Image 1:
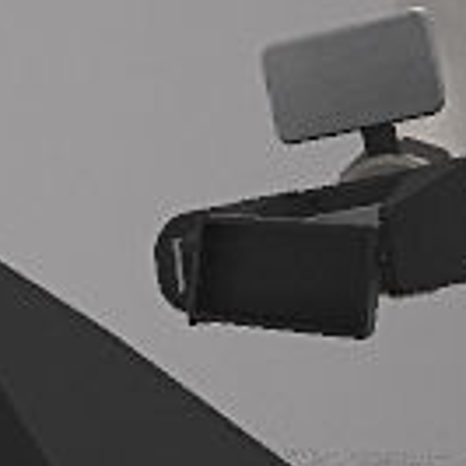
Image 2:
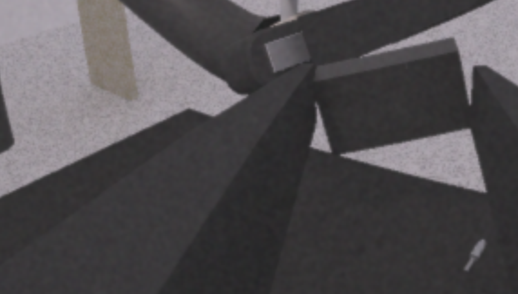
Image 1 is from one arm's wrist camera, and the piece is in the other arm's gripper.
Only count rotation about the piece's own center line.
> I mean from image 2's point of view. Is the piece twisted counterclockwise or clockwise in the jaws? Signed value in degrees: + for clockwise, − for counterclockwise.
-13
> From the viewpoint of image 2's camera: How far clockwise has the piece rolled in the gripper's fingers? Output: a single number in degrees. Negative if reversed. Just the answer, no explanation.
-13
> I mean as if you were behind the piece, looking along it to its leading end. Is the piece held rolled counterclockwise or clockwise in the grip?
Counterclockwise
